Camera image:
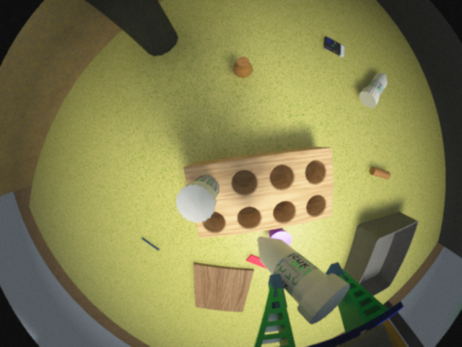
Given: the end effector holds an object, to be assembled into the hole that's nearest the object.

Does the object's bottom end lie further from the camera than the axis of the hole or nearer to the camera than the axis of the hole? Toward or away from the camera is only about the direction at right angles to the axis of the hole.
Further

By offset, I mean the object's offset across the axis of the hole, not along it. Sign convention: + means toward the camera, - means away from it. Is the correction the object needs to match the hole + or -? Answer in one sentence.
The correction is +.

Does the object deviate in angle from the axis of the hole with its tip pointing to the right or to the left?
Left

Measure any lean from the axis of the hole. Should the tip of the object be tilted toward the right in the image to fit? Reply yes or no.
yes

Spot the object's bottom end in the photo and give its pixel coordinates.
(260, 239)

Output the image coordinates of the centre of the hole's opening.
(249, 218)

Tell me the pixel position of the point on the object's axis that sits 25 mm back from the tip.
(273, 252)

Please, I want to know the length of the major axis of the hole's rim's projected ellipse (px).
24

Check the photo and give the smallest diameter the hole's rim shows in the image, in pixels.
21

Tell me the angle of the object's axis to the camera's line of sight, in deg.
43

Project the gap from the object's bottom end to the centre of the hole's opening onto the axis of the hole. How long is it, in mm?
Unclear from this far: about 28 to 49 mm. A closer look would settle it.

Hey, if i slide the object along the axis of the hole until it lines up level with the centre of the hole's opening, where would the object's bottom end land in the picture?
(255, 221)

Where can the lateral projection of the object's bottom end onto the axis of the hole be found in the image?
(251, 235)
